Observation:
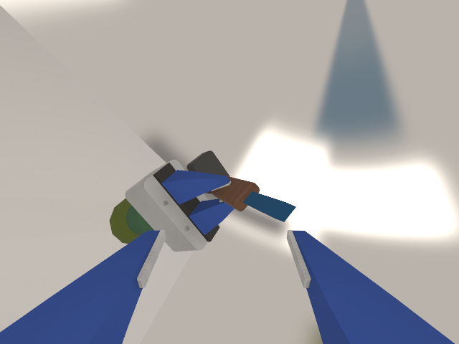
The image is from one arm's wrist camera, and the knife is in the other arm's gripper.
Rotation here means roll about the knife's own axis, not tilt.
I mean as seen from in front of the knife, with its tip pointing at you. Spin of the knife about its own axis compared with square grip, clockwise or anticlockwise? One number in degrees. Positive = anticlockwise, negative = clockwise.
8
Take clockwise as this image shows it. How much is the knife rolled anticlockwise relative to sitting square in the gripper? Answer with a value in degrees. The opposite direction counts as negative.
8
